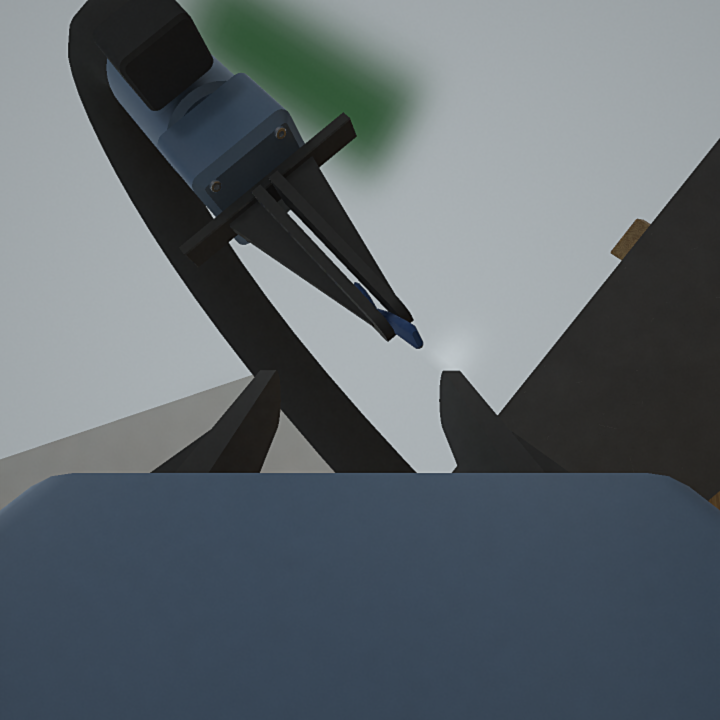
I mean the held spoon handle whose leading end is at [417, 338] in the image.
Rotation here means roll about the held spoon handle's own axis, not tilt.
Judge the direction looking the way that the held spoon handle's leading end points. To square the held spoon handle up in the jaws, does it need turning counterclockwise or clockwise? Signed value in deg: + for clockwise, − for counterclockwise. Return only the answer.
12
